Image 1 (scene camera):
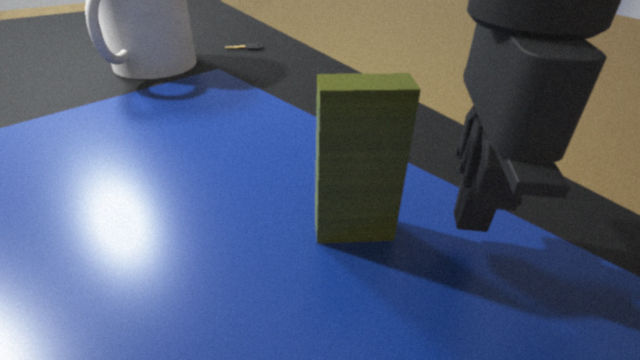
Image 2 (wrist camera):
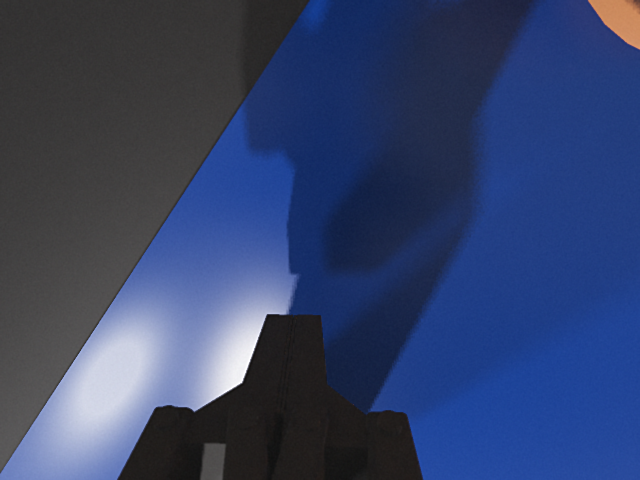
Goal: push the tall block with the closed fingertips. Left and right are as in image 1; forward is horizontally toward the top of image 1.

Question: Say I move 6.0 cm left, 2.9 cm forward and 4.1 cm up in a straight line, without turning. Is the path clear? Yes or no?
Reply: No
